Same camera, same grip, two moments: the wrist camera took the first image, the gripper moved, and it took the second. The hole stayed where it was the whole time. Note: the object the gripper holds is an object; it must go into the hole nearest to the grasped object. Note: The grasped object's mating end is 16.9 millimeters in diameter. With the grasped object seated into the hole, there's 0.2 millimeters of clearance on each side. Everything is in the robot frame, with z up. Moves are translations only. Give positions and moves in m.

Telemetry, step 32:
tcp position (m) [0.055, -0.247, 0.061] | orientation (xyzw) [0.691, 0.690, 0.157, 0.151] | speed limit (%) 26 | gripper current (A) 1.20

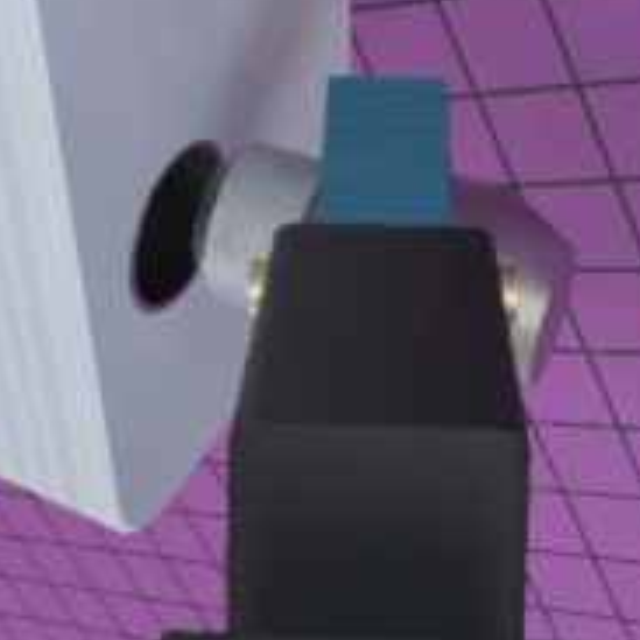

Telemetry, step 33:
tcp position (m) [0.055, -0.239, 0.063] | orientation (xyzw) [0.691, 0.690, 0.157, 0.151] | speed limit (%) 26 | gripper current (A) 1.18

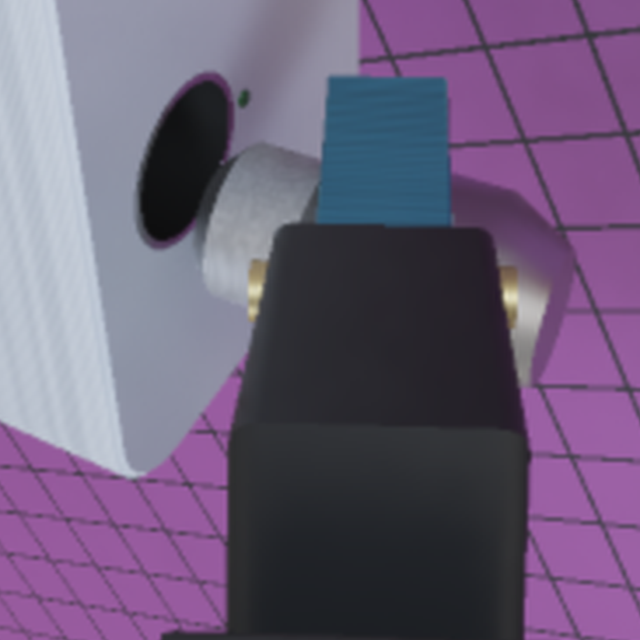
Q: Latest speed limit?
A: 26%
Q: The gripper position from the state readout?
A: [0.055, -0.239, 0.063]
